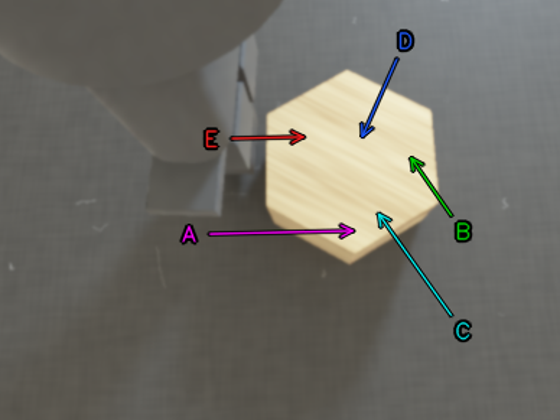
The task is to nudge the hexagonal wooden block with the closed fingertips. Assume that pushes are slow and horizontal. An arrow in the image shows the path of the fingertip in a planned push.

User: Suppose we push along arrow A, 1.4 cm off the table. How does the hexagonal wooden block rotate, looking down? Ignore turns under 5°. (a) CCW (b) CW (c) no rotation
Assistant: a
